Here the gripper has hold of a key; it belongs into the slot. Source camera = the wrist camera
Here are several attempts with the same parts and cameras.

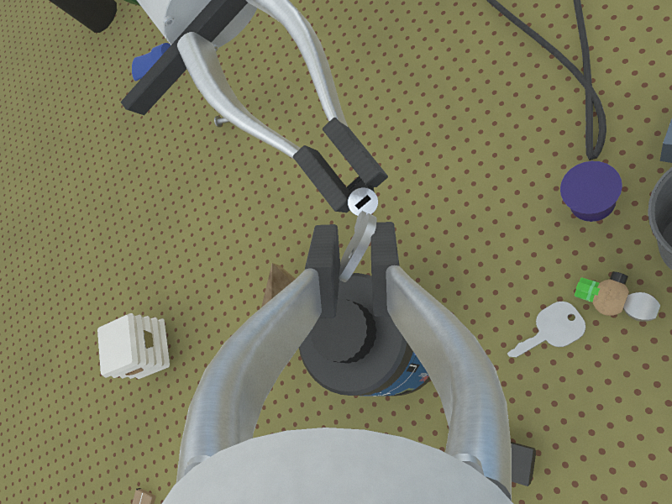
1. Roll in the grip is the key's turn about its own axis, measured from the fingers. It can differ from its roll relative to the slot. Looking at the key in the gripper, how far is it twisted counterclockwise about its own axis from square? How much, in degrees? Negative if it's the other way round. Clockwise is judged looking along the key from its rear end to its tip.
-31

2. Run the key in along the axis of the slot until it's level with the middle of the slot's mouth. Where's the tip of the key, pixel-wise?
(359, 205)

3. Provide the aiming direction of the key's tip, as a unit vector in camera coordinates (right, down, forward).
[0.10, -0.39, 0.92]

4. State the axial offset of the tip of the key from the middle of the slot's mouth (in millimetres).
14.1

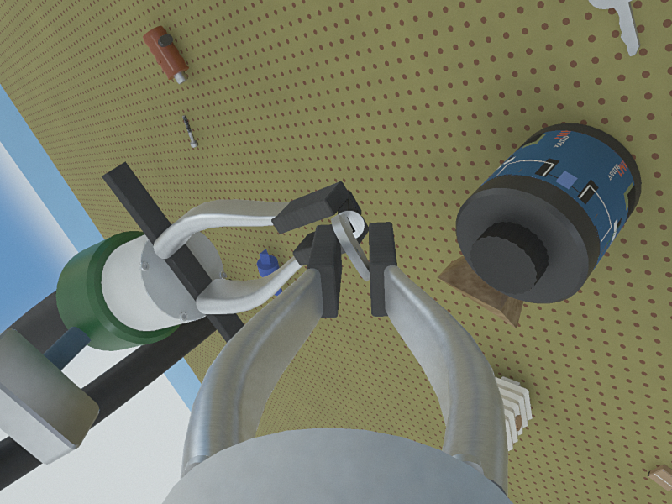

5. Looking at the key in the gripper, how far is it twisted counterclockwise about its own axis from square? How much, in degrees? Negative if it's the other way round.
+27

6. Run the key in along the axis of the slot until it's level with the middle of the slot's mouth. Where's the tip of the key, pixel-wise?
(345, 217)

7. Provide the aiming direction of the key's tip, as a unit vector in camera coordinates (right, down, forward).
[-0.05, -0.35, 0.93]

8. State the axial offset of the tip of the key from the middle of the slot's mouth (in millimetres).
1.2

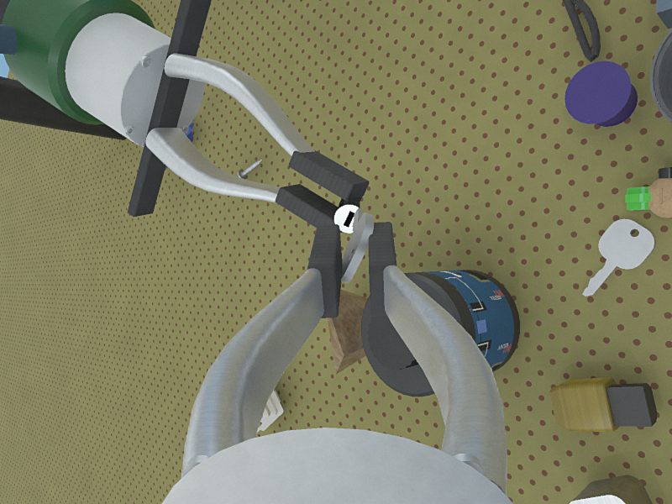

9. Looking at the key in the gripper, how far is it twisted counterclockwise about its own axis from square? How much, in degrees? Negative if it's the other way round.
-27

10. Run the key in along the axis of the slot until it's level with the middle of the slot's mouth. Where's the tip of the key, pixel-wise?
(357, 204)

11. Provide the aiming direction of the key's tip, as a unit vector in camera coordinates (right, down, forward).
[0.06, -0.42, 0.90]

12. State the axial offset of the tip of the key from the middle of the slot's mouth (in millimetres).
10.1
